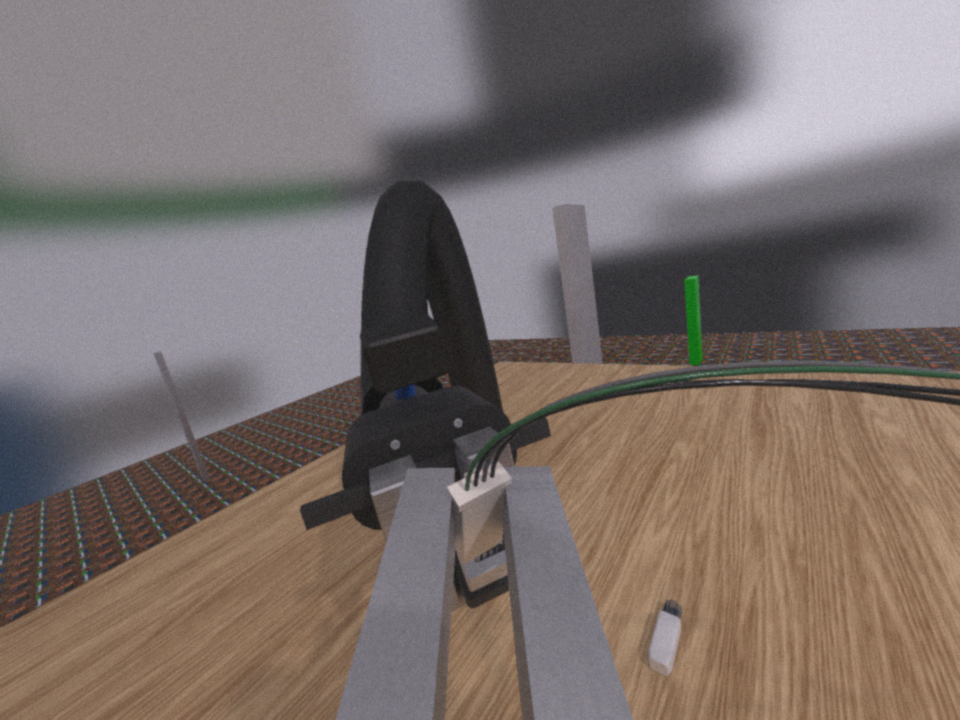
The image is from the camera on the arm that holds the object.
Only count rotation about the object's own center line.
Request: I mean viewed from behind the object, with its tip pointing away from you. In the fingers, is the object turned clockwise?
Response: no
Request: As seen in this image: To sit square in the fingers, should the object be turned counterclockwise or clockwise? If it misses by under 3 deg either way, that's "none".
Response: clockwise
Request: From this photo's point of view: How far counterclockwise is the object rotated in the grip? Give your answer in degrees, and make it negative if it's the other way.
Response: 30
